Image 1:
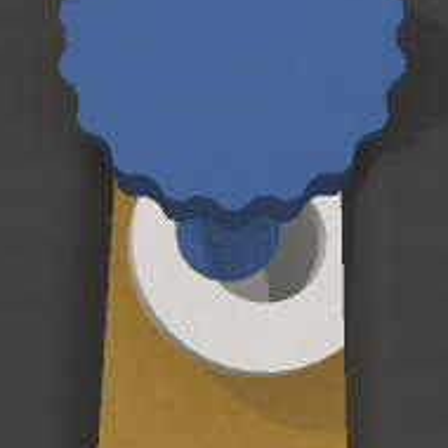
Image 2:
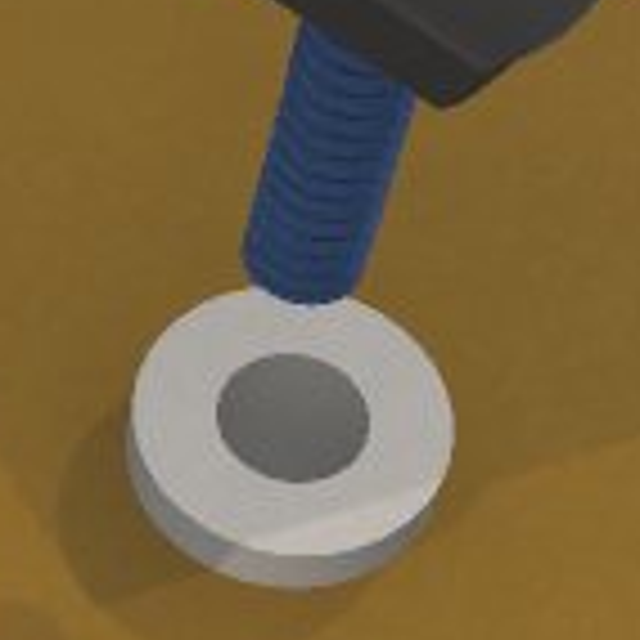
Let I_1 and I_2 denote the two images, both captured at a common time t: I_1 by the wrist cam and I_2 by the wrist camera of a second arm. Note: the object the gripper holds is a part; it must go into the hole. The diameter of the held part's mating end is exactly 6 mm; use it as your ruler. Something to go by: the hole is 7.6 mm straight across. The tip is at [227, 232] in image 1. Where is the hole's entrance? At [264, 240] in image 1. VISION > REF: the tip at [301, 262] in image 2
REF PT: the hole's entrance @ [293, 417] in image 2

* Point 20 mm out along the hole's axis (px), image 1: [313, 185]
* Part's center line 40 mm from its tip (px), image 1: [231, 49]
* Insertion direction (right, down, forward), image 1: [-0.10, 0.18, 0.98]
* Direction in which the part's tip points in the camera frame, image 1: [0.01, 0.22, 0.98]
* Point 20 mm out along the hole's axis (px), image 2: [363, 156]
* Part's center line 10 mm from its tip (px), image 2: [346, 105]
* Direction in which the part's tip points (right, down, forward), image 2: [-0.09, 0.51, 0.86]
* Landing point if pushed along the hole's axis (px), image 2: [276, 363]
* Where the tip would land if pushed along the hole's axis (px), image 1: [211, 252]

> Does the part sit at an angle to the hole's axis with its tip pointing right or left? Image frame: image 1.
Right

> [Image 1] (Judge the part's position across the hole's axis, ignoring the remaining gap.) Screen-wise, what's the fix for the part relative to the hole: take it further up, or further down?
Take it further up on the screen.

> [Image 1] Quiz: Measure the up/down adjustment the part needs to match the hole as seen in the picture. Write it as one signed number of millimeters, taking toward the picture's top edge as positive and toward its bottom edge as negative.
+1 mm

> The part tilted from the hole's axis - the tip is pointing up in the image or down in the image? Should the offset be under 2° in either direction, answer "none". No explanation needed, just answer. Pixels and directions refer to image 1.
Down

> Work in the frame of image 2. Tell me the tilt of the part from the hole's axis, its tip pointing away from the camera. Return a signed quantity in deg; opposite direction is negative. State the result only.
-7

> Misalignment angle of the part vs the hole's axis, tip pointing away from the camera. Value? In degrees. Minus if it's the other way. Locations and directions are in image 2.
-7
